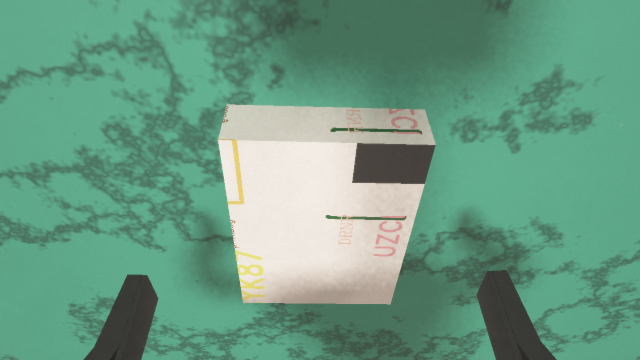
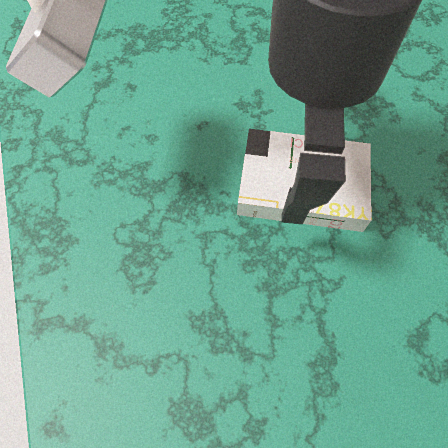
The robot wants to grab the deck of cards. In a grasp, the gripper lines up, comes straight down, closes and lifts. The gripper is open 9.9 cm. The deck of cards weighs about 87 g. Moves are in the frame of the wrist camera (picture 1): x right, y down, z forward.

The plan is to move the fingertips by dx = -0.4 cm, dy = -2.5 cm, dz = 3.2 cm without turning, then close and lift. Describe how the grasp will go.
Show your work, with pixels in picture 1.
Open fingertips: (173, 198) and (438, 196)
Their height above the table: 0.6 cm
Way in: clear.
The fingers overlap it by 1.2 cm from their tips.
Width at the pads: 6.5 cm
Once gripped, the pads press on it head-on.
Weight: about 87 g
Center of mass: (321, 219), 0.9 cm horizontally from the middle of where it's gripped
The pads can hold that.
Answer: It's held firmly, and lifts cleanly.

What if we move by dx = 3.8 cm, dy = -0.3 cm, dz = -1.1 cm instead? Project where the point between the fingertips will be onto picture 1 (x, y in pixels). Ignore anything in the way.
(455, 281)

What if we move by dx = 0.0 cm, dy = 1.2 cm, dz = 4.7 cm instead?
(318, 286)

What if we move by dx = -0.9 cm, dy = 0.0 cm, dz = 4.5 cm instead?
(297, 258)

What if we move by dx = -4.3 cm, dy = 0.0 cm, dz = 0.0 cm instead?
(174, 284)
